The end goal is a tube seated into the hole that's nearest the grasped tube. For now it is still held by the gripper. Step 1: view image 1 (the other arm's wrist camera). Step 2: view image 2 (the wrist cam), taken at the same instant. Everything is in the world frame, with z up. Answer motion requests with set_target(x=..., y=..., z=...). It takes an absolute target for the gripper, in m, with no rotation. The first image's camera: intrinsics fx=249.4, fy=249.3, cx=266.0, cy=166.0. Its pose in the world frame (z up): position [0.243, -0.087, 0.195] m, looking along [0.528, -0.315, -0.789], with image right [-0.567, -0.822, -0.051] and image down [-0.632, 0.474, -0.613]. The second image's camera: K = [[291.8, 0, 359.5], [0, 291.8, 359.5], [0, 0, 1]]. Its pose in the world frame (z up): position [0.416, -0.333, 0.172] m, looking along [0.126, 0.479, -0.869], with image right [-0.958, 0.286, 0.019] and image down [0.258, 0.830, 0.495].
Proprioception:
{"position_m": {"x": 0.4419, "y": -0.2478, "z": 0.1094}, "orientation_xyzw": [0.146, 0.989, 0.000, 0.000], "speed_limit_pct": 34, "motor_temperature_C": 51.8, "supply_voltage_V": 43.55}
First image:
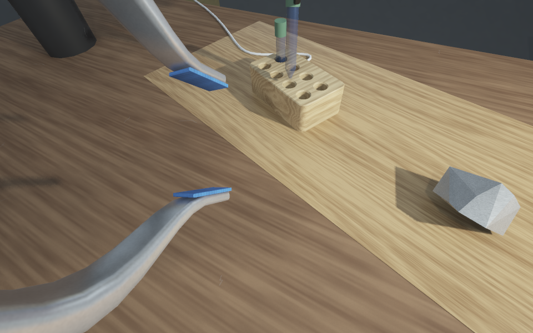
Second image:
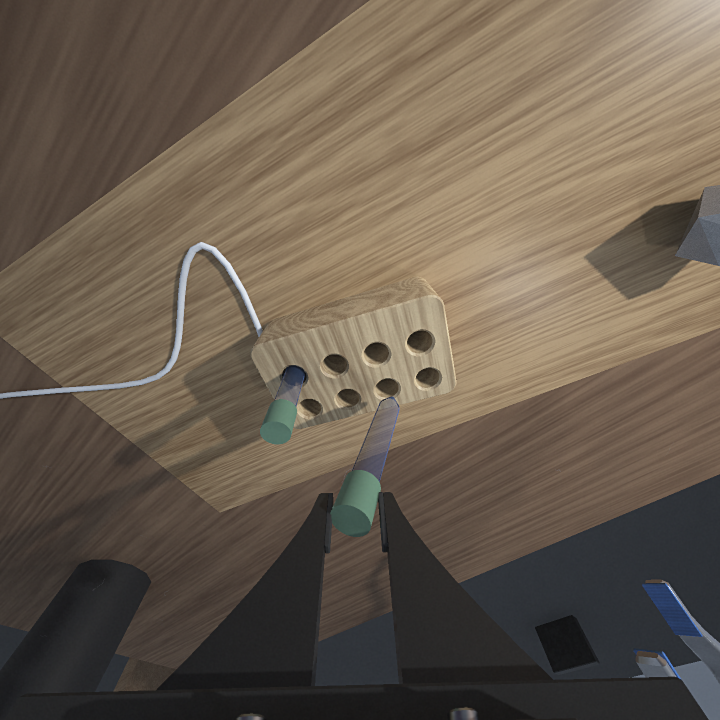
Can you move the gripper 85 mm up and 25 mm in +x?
set_target(x=0.4669, y=-0.2478, z=0.1944)
